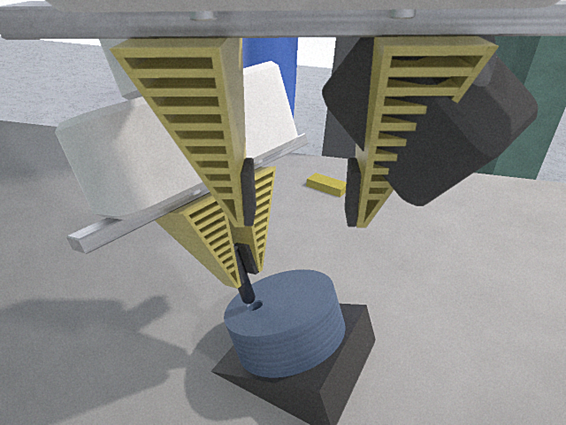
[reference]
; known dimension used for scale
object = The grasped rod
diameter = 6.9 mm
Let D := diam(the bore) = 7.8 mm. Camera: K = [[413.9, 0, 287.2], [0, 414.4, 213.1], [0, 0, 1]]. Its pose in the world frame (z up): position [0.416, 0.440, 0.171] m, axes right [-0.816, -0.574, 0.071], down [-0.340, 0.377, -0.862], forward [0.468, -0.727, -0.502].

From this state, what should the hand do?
Shift the grasped rod 1.5 mm right and 0.6 mm towards the camera. Then guide it straight in.
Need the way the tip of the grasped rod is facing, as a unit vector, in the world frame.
[-0.39, -0.05, -0.92]
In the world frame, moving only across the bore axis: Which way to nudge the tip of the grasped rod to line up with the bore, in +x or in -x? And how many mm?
-x, 1.3 mm
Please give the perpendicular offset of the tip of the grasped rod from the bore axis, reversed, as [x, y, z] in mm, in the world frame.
[-1.3, -0.8, 0.6]
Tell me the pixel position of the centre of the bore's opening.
x=254, y=305
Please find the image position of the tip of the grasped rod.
x=250, y=302
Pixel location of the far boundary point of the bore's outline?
x=253, y=301
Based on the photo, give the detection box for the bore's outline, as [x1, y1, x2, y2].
[247, 300, 262, 310]
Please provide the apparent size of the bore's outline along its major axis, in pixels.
16 px
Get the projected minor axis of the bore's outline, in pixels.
8 px
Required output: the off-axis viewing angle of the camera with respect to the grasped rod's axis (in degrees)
62°
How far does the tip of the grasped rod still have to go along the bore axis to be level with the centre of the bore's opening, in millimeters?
1.9 mm
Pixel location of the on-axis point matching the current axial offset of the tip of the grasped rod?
x=253, y=302
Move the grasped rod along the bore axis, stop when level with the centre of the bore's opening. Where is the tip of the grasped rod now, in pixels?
x=251, y=306
